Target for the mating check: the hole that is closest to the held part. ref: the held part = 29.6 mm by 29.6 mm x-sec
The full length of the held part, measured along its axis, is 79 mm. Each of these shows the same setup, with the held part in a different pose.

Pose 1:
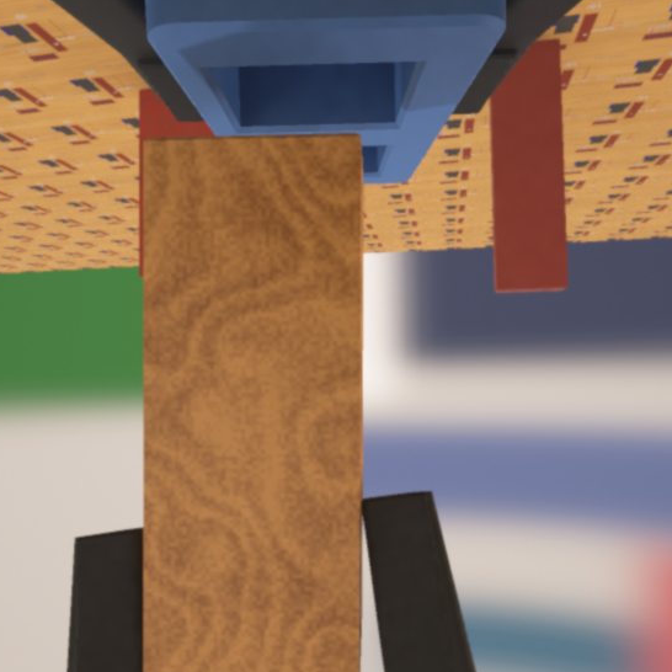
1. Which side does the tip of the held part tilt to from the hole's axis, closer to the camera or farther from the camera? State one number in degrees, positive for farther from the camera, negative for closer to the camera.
4

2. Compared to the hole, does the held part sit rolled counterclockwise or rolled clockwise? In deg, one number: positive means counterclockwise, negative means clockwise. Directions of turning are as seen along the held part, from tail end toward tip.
4

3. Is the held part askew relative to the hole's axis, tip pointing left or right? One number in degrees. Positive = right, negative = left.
2

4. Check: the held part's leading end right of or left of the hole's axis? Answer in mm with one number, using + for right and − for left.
-7.8

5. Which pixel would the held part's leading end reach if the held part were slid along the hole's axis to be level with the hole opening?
(267,91)

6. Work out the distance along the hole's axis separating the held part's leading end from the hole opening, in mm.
11.6

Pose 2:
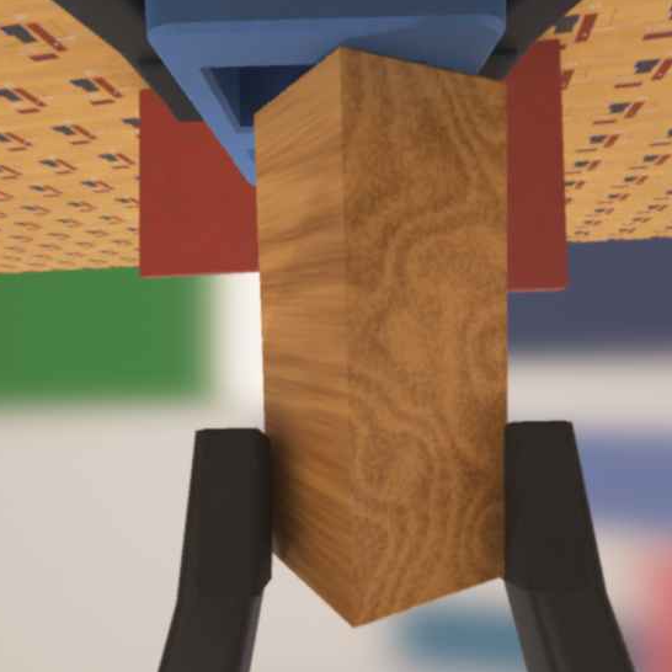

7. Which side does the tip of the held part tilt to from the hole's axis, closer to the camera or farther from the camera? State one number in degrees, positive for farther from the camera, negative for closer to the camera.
0

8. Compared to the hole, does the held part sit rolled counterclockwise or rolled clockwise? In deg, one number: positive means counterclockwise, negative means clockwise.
-29

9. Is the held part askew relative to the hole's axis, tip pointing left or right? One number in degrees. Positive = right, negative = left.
0

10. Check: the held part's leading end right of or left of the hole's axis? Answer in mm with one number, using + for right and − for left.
9.4

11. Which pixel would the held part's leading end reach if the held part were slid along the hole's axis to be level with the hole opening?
(372,95)

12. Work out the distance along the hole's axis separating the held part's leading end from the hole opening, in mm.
0.1

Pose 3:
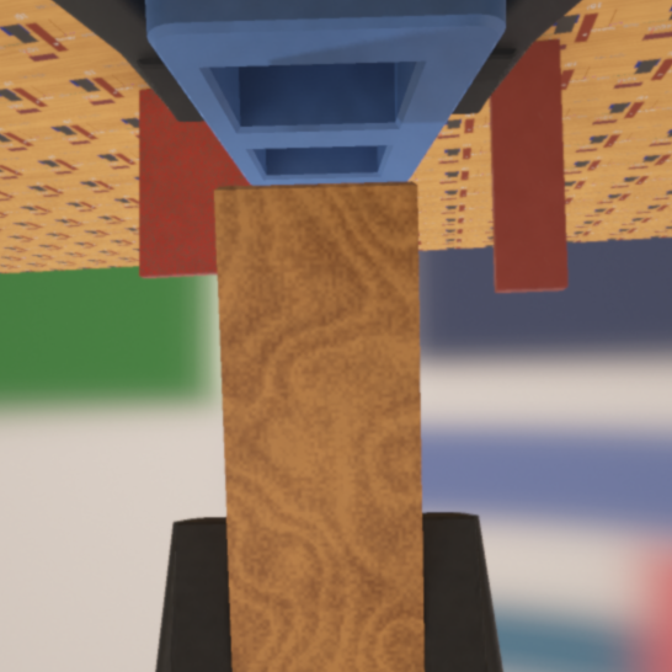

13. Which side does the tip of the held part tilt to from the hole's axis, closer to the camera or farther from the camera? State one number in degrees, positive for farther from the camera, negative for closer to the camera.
0

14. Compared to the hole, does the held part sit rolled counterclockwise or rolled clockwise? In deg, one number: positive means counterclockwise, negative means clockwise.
0

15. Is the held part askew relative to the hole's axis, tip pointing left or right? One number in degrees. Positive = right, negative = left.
0

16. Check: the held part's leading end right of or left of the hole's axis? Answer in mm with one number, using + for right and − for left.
0.0

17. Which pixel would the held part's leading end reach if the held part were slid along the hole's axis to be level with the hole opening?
(315,103)

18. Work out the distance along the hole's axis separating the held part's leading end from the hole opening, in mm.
16.2

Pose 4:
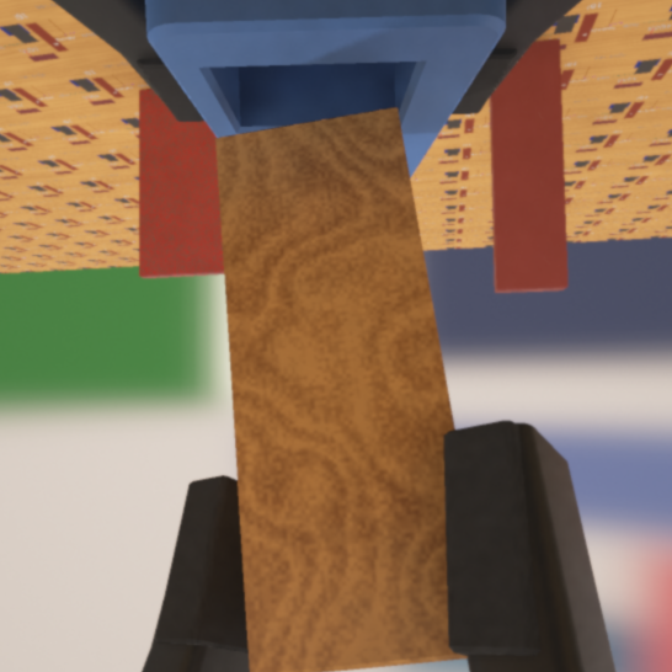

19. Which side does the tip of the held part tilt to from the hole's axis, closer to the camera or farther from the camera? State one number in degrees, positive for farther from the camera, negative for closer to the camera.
21

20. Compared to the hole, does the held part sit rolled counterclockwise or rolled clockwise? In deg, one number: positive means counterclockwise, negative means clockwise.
5

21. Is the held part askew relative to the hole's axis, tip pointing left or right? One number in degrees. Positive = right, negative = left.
-5

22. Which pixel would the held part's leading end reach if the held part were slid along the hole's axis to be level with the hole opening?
(315,119)

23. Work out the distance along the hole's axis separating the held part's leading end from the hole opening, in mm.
9.4
